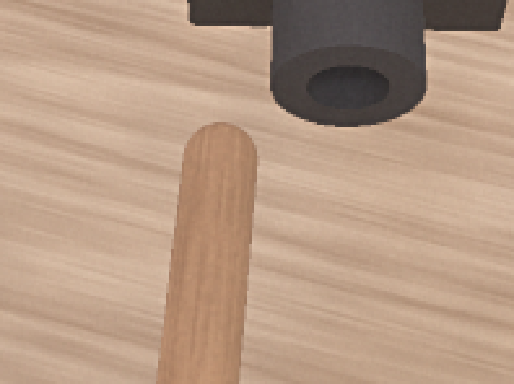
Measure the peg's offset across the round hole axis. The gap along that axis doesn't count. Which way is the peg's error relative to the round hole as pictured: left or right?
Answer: Left

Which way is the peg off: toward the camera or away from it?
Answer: Toward the camera, 2.2 mm.

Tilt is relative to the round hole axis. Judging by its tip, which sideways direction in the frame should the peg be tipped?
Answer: Left

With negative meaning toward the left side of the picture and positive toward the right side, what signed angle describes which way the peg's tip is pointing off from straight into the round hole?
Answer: +3°

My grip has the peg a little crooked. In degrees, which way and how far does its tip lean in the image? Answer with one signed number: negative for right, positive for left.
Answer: -3°
